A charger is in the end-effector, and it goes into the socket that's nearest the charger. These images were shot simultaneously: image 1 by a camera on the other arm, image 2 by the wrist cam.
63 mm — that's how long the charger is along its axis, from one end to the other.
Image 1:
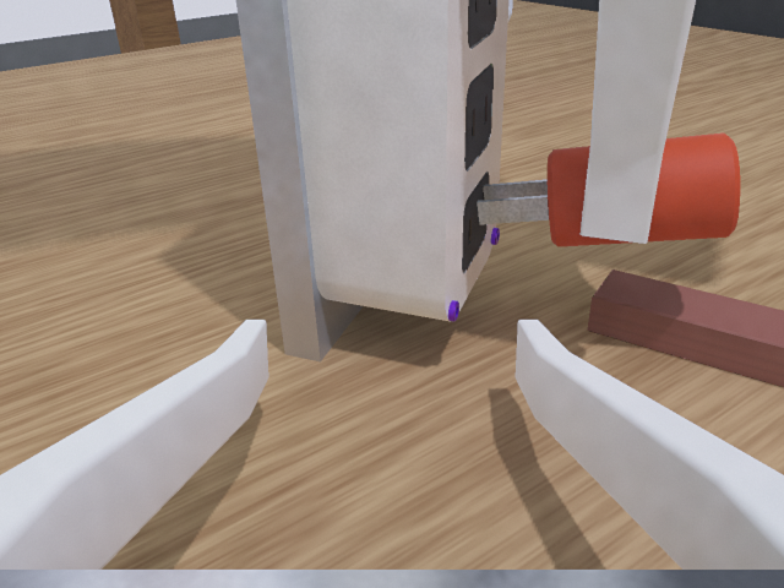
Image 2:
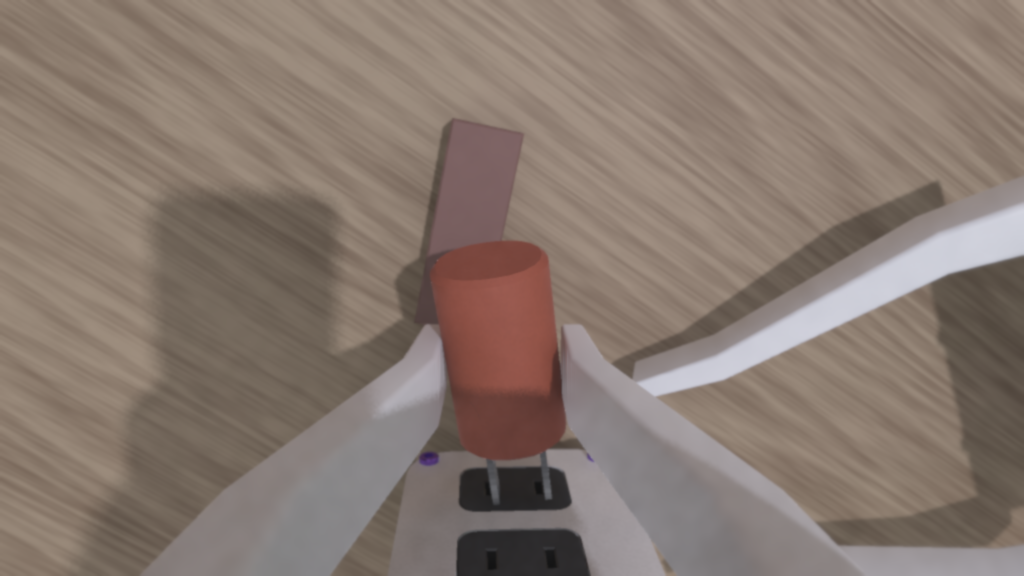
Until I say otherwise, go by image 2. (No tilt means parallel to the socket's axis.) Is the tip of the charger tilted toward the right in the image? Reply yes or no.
yes
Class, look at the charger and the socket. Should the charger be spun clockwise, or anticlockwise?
anticlockwise
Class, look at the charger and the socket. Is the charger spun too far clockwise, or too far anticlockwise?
clockwise
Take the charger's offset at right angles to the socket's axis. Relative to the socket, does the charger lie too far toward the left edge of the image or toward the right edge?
It lies too far toward the right edge.
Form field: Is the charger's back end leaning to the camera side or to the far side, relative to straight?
The back end leans 9° to the camera side.
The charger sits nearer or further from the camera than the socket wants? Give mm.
Nearer, 6.1 mm.
